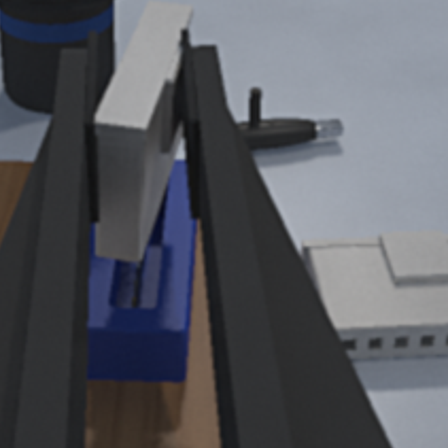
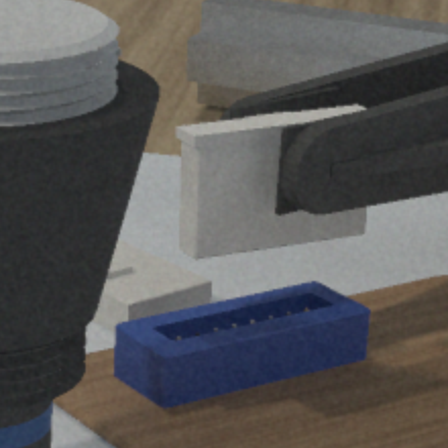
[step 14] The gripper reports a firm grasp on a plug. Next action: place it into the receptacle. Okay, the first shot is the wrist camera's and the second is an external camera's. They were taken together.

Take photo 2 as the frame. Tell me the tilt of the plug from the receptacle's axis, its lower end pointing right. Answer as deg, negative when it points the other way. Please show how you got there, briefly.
Lower end at (273, 242)
20 mm back along its center line: (277, 137)
If it were straight, that would be at (280, 138)
The difference has a component of 2.7 px left
At about 5.53 px/mm, that's 2.7 / 5.53 = 0.5 mm
Its tail end leans asin(0.5 / 20) = 1° that way, so its lower end points right
Answer: +1
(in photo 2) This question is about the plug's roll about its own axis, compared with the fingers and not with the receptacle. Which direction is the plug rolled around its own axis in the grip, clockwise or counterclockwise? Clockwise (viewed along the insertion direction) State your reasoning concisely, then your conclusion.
Across its lower end, its midline runs from (185, 254) to (357, 229)
Square in the fingers, that would run from (198, 260) to (343, 224)
So it's rolled about 13° clockwise
Answer: Clockwise
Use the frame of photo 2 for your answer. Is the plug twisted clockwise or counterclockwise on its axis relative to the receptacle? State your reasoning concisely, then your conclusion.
Across its lower end, its midline runs from (185, 254) to (357, 229)
Matched to the receptacle, that would run from (192, 258) to (350, 226)
So it's rolled about 7° clockwise
Answer: Clockwise
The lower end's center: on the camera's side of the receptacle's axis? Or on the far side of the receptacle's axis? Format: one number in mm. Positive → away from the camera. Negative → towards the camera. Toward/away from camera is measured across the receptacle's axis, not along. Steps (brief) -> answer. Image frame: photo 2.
Photo 2: lower end at (273, 242), receptacle at (244, 316)
Photo 1: lower end at (143, 189), receptacle at (141, 234)
Let g be the gap along the axis, d the offset away from photo 2's camera, and s the offset to the right in photo 2
s ≈ 4.3 mm
In photo 2 it looks 14.1 mm out along the axis: 0.93 g + 0.38 d = 14.1
In photo 1 it looks 7.0 mm out along the axis: 0.8 g - 0.41 d - 0.44 s = 7.0
Solving: g = 13.4 mm, d = 4.4 mm
Answer: +4.4
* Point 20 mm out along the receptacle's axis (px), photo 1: (139, 132)
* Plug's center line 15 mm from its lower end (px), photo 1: (145, 107)
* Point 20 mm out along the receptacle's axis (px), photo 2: (251, 215)
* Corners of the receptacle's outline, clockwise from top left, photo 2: (150, 327), (311, 292), (335, 305), (173, 341)
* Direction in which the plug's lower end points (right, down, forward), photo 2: [0.01, 0.92, 0.38]
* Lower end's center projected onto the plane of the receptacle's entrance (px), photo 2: (268, 308)
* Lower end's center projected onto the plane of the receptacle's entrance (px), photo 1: (143, 258)
